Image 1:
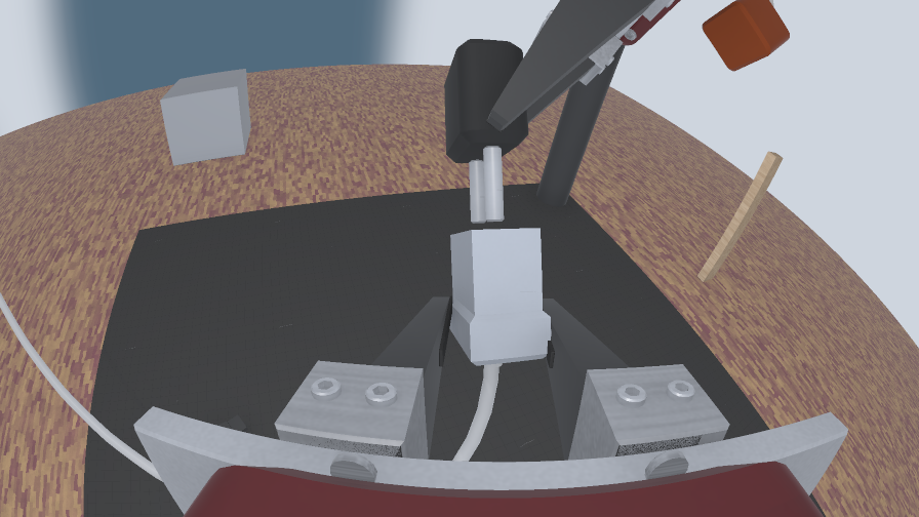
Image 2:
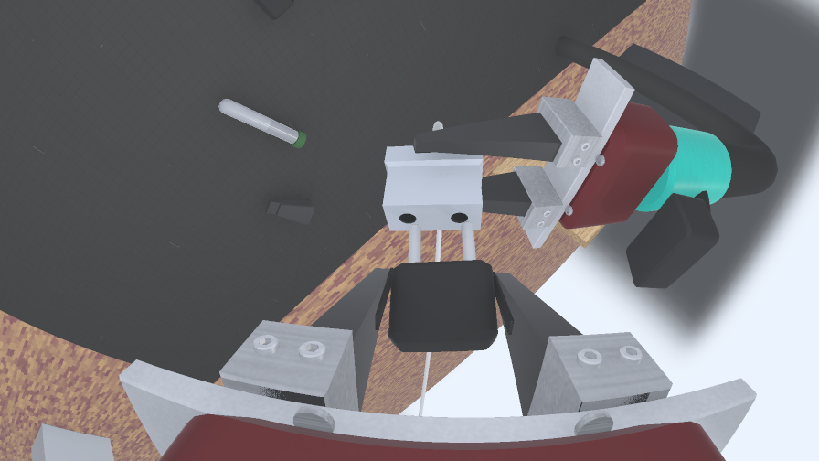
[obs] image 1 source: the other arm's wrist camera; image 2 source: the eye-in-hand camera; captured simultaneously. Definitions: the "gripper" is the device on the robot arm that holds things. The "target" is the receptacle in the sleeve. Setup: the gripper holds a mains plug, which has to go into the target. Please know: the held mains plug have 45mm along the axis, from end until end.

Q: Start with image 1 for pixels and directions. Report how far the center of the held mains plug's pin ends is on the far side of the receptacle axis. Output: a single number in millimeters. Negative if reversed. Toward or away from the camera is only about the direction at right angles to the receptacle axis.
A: -3.0

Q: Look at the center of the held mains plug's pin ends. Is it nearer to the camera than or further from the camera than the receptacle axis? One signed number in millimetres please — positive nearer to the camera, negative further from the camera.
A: 3.0

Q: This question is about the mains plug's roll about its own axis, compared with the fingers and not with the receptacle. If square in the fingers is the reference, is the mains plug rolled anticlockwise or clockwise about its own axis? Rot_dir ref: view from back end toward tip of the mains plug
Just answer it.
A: anticlockwise

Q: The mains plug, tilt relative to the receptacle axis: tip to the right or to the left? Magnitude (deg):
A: left, 1°

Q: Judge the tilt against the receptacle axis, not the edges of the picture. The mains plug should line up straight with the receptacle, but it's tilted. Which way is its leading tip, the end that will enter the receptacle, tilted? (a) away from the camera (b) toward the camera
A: a

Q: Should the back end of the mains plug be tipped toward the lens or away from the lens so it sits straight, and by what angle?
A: Away from the lens, 2°

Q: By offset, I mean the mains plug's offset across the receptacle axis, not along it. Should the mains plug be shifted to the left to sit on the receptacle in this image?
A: No

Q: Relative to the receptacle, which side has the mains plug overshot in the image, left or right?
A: Left

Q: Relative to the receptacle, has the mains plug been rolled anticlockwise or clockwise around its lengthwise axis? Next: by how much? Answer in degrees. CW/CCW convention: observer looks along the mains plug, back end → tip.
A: 0°
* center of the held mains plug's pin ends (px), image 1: [485, 222]
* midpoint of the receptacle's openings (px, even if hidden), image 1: [488, 231]
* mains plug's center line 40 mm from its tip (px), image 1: [480, 77]
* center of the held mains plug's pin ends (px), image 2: [441, 225]
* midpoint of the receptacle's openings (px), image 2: [433, 218]
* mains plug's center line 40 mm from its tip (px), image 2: [443, 332]
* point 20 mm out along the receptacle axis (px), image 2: [431, 266]
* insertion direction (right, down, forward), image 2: [0.07, -0.83, 0.56]
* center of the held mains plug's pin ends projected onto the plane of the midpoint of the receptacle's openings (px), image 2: [441, 220]
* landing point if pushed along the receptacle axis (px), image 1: [486, 231]

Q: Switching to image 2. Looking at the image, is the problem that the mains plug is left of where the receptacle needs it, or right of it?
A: It's right of it.

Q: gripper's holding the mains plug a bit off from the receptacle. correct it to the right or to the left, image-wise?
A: to the left

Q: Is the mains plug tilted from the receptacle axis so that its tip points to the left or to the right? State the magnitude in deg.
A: left, 2°

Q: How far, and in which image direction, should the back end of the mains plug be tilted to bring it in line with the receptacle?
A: 2° to the left
